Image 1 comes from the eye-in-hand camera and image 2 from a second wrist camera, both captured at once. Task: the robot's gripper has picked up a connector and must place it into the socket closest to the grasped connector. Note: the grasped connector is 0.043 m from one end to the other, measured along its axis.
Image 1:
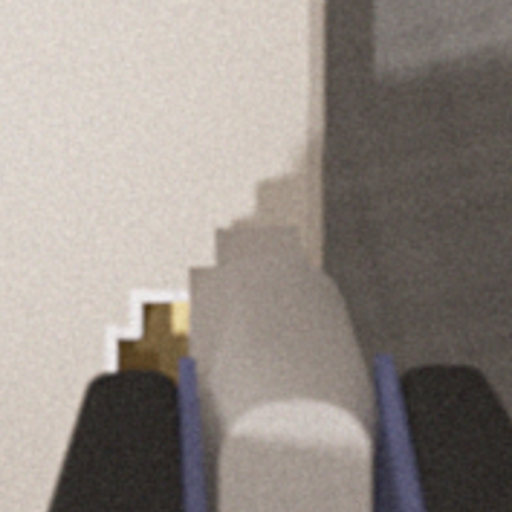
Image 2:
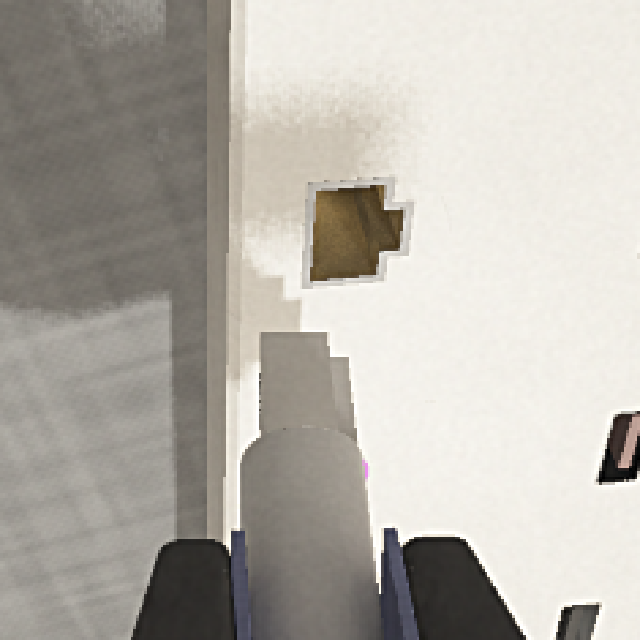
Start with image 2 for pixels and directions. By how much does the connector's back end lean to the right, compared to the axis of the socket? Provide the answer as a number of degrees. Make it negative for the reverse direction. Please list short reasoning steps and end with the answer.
Leading end at (292, 374)
30 mm back along its center line: (309, 603)
If it were straight, that would be at (347, 611)
The difference has a component of 33.3 px to the left
At about 11.3 px/mm, that's 33.3 / 11.3 = 2.9 mm
Its back end leans asin(2.9 / 30) = 6° that way, so its leading end points to the right
Answer: -6
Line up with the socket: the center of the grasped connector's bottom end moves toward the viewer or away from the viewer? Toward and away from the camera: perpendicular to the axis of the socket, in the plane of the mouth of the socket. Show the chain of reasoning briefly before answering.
Image 2: leading end at (292, 374), socket at (347, 233)
Image 1: leading end at (255, 294), socket at (181, 368)
Let g be the gap along the axis, d the offset away from image 2's camera, and s the offset to the right in image 2
s ≈ -8.9 mm
In image 2 it looks 12.0 mm out along the axis: 0.67 g + 0.74 d + 0.03 s = 12.0
In image 1 it looks -7.5 mm out along the axis: 0.29 g - 0.83 d + 0.48 s = -7.5
Solving: g = 10.1 mm, d = 7.4 mm
Answer: toward
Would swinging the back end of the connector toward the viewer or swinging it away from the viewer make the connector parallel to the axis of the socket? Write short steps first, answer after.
Leading end at (292, 374)
30 mm back along its center line: (309, 603)
If it were straight, that would be at (347, 611)
The difference has a component of 14.8 px toward the viewer
At about 6.63 px/mm, that's 14.8 / 6.63 = 2.2 mm
Its back end leans asin(2.2 / 30) = 4° that way, so its leading end points away from the viewer
Answer: away
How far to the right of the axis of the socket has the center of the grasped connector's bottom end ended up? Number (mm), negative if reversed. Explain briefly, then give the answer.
Leading end at (292, 374), socket at (347, 233)
Gap along the axis ≈ 10.0 mm
Pushed straight in, it lands at (276, 307)
Its miss has a component of 86.4 px to the left
Scale that way ≈ 9.72 px/mm
Offset = 86.4 / 9.72 = 8.9 mm
Answer: -8.9
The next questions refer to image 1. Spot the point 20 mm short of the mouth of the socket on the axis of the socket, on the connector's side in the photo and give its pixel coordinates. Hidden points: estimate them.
(158, 439)
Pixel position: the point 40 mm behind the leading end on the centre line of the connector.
(292, 479)
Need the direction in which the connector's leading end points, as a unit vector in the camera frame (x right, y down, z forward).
[0.00, -0.26, 0.96]
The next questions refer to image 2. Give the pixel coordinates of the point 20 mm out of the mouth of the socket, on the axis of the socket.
(386, 372)
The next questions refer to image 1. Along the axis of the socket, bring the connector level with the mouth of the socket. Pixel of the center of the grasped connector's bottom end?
(261, 265)
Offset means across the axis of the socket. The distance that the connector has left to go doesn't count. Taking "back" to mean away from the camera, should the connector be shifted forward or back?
back
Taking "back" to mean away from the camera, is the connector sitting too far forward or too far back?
too far forward
